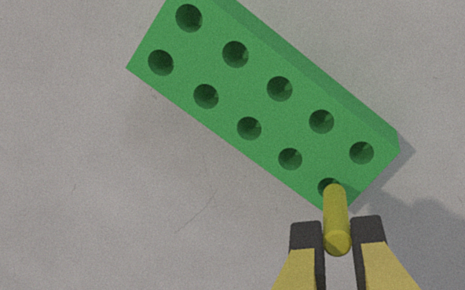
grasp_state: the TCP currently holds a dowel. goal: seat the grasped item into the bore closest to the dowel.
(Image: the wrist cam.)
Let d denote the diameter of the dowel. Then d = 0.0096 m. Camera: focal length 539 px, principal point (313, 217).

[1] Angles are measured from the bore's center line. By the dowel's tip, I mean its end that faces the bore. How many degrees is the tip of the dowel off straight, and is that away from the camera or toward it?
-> 10°, away from the camera

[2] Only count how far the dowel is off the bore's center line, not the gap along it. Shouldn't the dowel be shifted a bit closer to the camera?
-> No

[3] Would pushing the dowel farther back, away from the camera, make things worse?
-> No

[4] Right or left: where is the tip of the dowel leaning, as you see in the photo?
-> left

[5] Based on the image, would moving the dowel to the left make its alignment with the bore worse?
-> No

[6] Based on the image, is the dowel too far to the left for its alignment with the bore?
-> No
